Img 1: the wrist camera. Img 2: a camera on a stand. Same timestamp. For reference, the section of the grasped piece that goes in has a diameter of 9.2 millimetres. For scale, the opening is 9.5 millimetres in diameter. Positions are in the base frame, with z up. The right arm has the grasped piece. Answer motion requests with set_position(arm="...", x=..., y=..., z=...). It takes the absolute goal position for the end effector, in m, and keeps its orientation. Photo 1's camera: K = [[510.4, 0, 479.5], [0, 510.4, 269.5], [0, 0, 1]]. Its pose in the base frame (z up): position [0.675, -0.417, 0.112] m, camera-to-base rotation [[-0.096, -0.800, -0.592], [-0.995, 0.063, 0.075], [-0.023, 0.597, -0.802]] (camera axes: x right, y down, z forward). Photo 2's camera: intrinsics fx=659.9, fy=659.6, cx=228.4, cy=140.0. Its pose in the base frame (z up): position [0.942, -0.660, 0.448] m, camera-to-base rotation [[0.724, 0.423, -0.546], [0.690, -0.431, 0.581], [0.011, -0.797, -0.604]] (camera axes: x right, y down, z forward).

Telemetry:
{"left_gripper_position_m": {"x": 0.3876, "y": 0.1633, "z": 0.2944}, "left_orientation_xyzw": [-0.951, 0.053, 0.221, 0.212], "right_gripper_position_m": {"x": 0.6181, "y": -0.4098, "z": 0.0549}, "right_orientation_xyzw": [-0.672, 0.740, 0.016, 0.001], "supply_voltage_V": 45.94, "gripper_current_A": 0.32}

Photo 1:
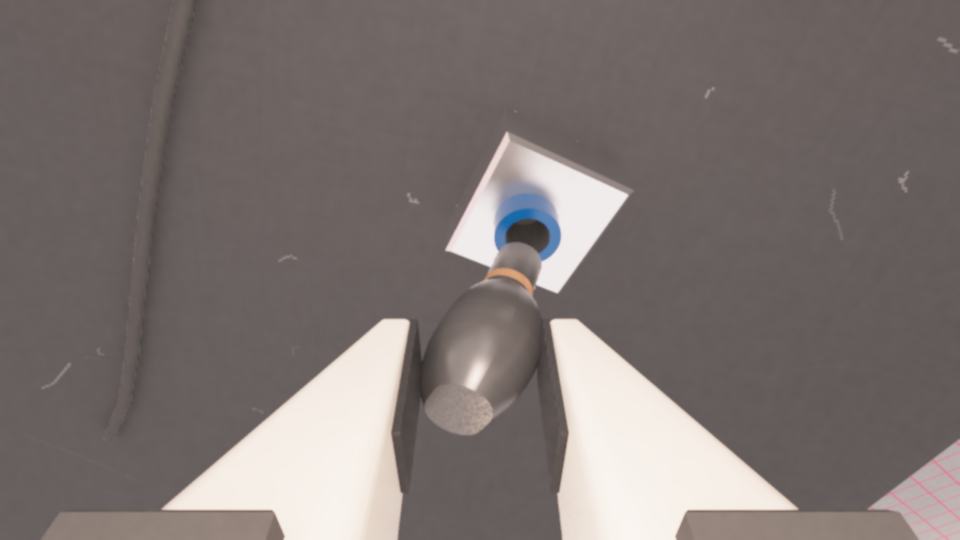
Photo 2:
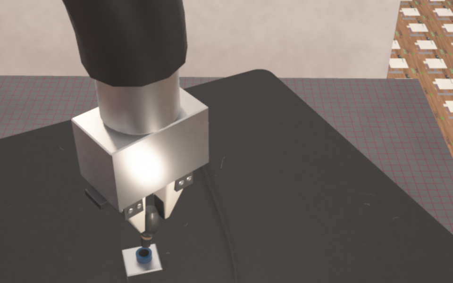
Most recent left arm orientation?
[-0.951, 0.053, 0.221, 0.212]
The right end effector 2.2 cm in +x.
set_position(arm="right", x=0.6401, y=-0.4098, z=0.0549)
